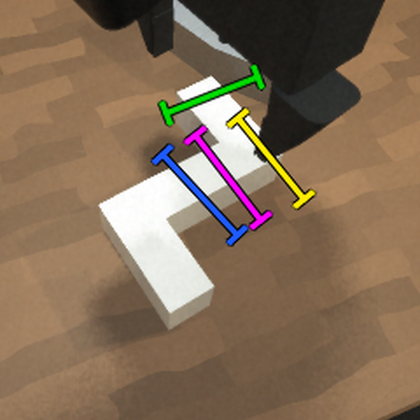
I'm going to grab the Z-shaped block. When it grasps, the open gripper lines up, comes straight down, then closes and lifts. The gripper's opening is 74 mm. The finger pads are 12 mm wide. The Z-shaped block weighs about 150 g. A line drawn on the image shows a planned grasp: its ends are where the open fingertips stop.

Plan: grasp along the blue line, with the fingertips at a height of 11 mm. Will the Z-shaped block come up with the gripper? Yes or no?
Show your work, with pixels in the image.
Open fingertips: (162, 154) and (237, 235)
Way in: clear.
The fingers overlap it by 18 mm from their tips.
Width at the pads: 28 mm
Once gripped, the pads press on it about 5° from head-on.
Weight: about 150 g
Center of mass: (192, 191), 4 mm horizontally from the middle of where it's gripped
The pads can hold that.
Answer: Yes
